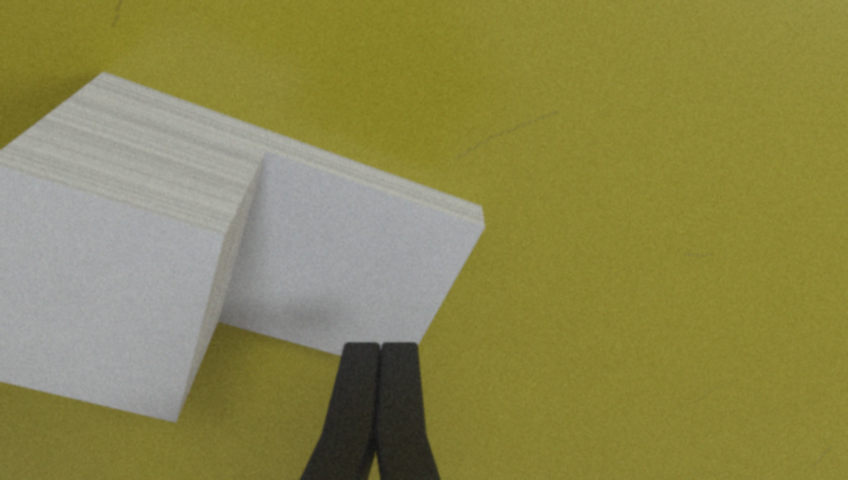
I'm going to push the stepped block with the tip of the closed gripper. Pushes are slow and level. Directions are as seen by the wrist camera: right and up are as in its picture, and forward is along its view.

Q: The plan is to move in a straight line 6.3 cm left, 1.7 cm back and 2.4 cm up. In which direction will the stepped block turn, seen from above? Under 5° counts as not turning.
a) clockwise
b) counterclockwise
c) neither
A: c

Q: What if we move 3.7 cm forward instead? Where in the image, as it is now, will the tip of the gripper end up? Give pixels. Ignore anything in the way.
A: (390, 333)
